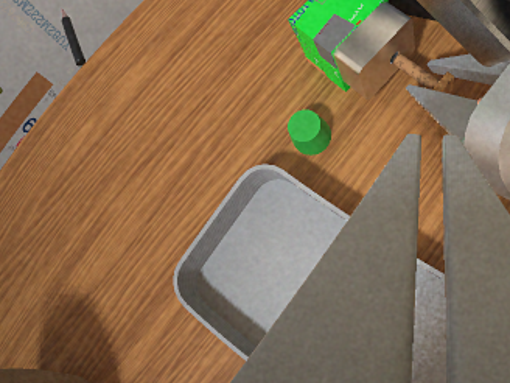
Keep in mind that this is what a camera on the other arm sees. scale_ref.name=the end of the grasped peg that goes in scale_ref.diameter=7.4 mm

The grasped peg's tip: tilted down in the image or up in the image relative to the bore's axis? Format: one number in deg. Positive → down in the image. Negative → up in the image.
0

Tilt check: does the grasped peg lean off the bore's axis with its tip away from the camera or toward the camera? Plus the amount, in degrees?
0°

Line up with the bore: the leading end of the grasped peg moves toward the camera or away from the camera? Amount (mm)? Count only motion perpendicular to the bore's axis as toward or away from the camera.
Unclear from this view: somewhere between 4.0 mm toward and 6.0 mm away. A closer look or another angle would help.
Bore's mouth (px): (395, 57)
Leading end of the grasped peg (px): (396, 58)
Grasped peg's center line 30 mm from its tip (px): (438, 87)
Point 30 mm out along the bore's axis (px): (436, 86)
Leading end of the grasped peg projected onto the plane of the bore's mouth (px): (395, 57)
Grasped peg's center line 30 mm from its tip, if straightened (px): (438, 88)
